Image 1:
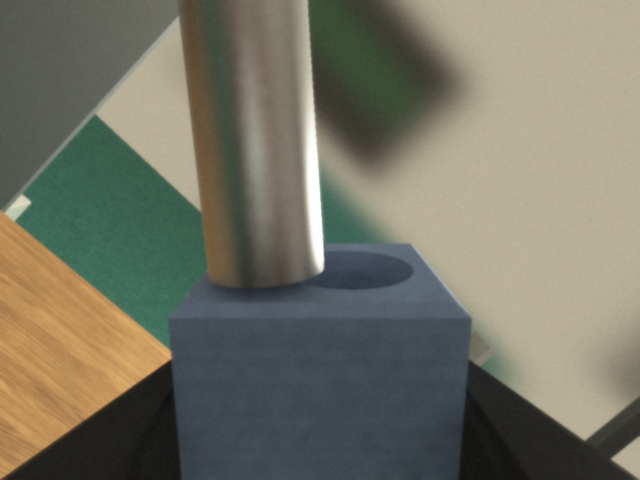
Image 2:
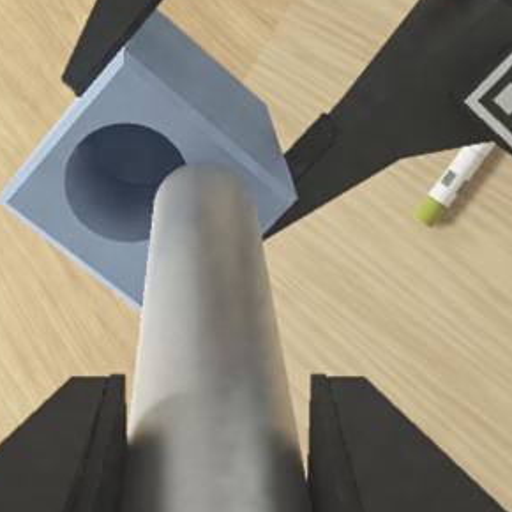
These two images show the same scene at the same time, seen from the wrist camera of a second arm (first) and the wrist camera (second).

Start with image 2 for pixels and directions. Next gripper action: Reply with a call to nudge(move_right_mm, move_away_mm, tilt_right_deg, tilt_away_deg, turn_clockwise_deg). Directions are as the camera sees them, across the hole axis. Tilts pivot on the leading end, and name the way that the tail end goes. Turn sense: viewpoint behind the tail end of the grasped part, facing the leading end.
nudge(-14.0, -1.9, -2, -4, 0)
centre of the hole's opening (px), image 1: (347,267)
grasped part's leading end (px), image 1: (266,270)
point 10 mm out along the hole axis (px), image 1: (348,208)
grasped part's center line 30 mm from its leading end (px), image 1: (249,67)
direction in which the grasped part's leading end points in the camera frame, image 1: [0.06, 0.98, 0.19]
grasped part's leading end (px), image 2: (204,208)
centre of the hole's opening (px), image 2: (127,184)
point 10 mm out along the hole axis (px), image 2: (121,202)
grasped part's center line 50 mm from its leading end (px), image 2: (210,382)
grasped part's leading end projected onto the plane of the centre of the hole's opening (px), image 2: (204,206)
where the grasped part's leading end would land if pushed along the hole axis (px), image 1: (267,278)
